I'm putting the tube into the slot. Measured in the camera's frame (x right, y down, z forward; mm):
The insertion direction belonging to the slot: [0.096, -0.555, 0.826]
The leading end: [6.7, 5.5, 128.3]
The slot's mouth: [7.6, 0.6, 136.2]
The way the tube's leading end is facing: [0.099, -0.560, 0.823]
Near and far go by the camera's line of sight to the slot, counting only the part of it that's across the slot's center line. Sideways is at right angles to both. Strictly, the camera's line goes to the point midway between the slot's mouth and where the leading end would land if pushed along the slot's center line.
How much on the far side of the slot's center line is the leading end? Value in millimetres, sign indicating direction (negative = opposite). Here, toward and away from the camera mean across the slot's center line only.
-0.3

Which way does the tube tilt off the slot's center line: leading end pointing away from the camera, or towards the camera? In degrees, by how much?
0 degrees

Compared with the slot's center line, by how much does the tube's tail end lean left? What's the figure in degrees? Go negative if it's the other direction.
0
